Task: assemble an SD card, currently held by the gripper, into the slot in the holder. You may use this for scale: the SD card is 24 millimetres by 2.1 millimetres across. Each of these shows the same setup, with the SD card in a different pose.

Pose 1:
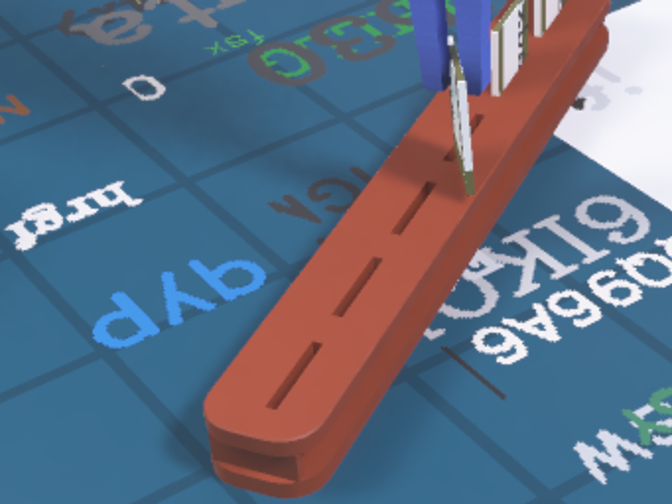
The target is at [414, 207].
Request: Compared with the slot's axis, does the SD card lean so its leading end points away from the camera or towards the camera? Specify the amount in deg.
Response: towards, 2°
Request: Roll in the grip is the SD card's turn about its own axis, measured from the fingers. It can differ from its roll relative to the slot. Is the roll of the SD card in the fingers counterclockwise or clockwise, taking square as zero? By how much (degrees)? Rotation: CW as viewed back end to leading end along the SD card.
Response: counterclockwise, 30°
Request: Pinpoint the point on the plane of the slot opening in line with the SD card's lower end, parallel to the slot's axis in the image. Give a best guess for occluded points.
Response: [464, 179]
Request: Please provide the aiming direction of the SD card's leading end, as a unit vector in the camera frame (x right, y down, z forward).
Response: [0.11, 0.74, 0.66]

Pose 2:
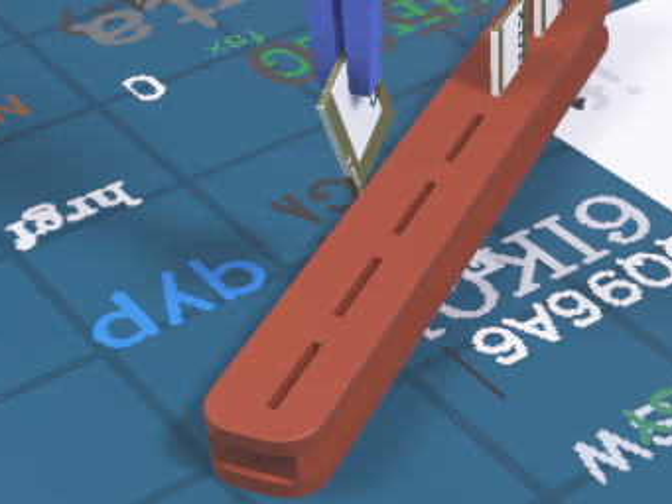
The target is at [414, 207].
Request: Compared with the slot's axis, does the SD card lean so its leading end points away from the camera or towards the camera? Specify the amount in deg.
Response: away, 19°
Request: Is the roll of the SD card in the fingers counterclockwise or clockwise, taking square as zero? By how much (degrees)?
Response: 0°
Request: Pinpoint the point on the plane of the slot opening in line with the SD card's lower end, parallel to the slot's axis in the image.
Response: [380, 252]
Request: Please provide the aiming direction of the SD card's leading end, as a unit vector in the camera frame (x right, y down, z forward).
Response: [0.23, 0.44, 0.87]

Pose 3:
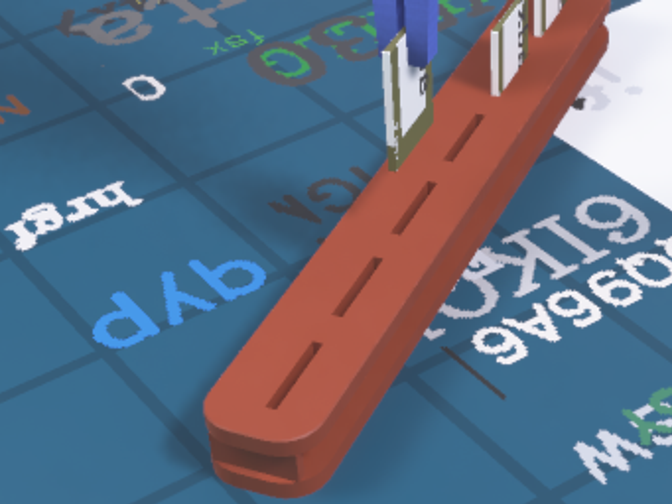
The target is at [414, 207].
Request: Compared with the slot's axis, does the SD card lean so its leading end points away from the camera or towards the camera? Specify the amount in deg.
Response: 0°
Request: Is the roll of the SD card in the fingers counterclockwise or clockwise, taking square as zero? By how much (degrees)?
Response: 0°
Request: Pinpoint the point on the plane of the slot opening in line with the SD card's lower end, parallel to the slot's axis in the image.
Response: [414, 207]
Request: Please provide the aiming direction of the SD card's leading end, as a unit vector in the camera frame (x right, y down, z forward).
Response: [0.06, 0.73, 0.69]

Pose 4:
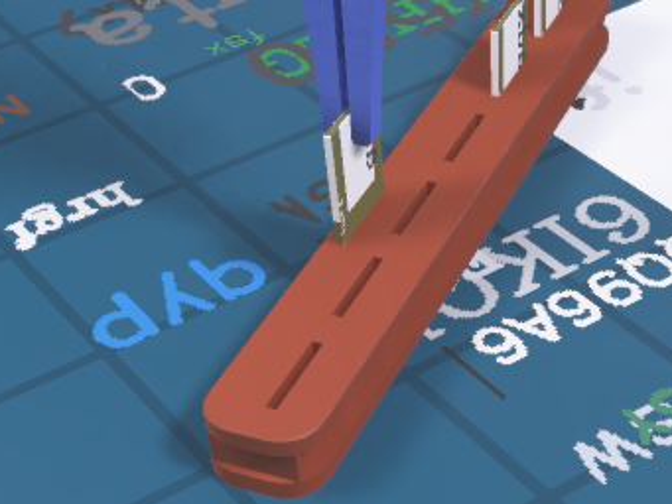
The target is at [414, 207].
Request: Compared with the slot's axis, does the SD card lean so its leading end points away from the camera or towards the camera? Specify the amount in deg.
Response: away, 2°
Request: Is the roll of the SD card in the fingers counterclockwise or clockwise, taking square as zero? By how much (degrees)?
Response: 0°
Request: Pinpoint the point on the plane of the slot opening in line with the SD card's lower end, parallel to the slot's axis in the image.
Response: [360, 219]
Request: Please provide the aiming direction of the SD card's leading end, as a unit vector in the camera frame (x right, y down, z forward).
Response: [0.08, 0.70, 0.71]

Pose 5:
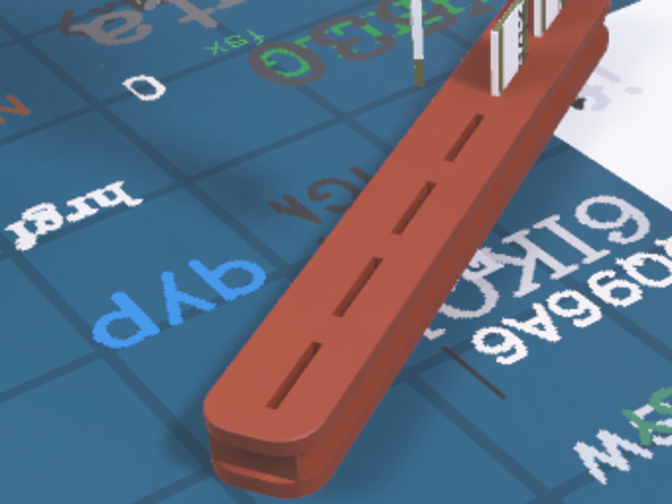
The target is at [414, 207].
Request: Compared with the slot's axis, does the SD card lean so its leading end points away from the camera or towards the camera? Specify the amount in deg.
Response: 0°
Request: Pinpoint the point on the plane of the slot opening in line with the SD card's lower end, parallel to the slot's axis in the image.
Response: [423, 208]
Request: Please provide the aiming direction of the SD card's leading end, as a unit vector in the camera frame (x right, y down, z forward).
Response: [0.06, 0.73, 0.69]

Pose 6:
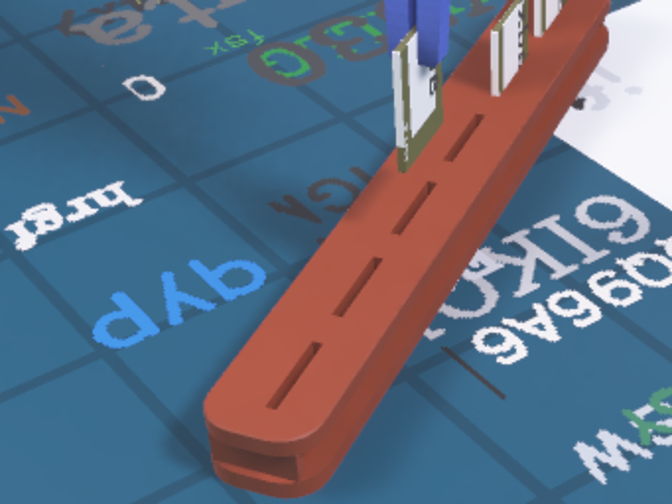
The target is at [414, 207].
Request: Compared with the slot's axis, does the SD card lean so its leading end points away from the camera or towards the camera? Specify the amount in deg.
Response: 0°
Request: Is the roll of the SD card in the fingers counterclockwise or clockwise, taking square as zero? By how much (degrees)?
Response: 0°
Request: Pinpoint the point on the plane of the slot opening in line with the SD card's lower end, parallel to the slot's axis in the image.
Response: [423, 215]
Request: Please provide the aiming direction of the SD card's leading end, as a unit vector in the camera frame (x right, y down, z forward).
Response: [0.06, 0.73, 0.69]
